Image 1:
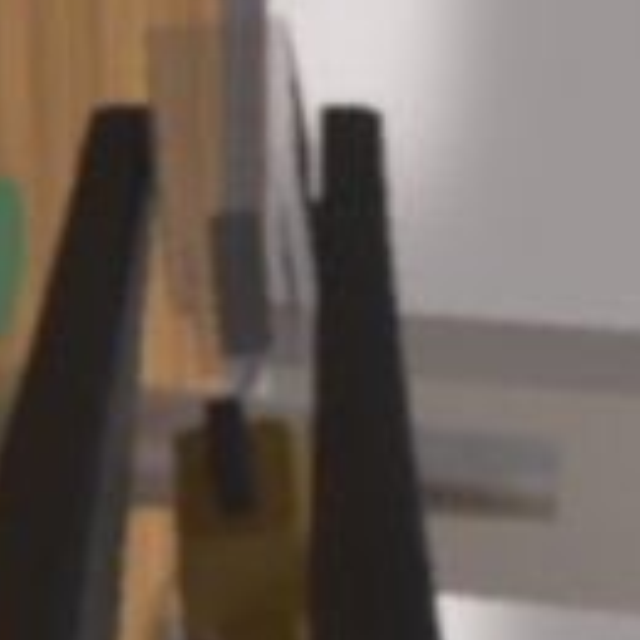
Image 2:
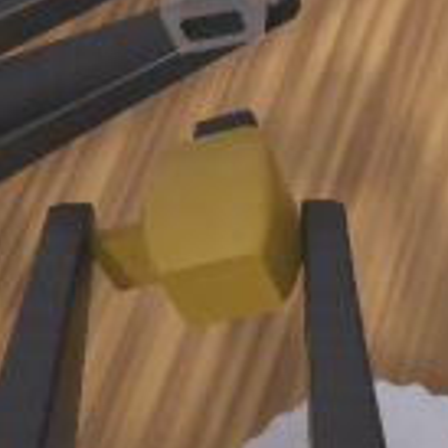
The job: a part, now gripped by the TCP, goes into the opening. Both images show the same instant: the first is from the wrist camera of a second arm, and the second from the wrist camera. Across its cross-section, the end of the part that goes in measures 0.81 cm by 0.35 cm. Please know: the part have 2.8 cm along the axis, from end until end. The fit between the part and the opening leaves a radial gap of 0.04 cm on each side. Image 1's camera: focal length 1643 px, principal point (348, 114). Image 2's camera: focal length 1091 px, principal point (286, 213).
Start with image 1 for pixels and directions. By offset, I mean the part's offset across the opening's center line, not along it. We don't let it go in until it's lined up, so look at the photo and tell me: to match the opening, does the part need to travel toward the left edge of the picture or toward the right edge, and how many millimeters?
Toward the right edge, 2.4 mm

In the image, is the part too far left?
Yes

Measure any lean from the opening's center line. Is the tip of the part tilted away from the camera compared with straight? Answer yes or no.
no

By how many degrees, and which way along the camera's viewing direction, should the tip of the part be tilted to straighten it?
5° away from the camera

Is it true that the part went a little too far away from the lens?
Yes

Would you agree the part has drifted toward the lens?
No

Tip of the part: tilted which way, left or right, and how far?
5° to the left

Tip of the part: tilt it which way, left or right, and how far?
5° to the right

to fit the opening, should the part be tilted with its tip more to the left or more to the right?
right
